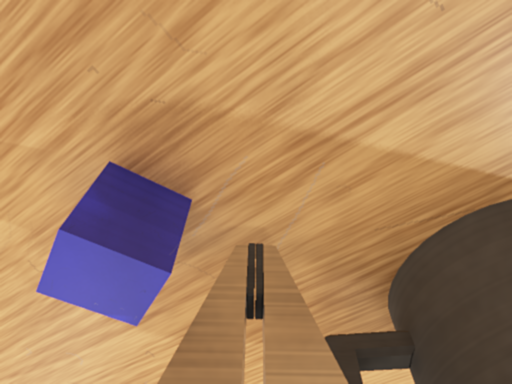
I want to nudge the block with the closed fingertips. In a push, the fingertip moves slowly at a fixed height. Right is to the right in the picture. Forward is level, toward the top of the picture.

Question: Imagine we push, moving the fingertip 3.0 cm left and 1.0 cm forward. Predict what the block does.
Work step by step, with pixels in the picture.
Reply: The push goes from (255, 254) to (151, 228).
In the picture, it goes mostly left.
The center of mass is at (122, 240). Projected to the push's height, it's at (125, 234).
The push's line passes above the center of mass.
Pushing left, above the center of mass, turns it counterclockwise.
Answer: It slides, and turns counterclockwise by about 30° (seen from above).
